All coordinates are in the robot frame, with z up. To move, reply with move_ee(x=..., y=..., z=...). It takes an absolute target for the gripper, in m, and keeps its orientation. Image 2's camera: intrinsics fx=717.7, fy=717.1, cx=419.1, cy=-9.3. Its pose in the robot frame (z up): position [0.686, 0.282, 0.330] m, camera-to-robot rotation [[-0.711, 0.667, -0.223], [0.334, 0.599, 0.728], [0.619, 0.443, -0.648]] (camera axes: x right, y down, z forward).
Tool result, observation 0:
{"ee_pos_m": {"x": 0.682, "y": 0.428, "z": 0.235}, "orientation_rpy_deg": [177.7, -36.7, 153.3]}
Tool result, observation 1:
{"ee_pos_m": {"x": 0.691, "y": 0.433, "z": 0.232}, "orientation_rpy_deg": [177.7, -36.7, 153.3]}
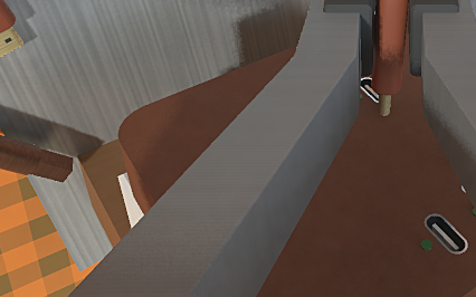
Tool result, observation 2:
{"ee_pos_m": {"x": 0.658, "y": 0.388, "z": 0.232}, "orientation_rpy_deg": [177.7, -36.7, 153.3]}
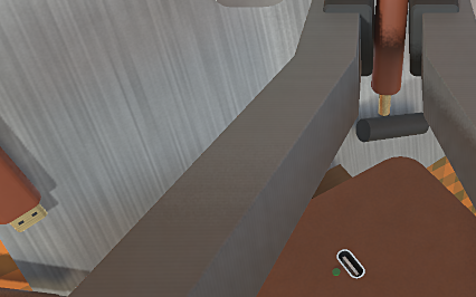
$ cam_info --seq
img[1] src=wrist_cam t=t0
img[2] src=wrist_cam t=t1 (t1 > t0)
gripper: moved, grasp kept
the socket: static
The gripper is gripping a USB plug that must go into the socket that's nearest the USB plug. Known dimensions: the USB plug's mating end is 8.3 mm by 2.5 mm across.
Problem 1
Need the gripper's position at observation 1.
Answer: {"x": 0.691, "y": 0.433, "z": 0.232}

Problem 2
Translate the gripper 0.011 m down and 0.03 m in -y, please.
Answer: move_ee(x=0.658, y=0.358, z=0.221)
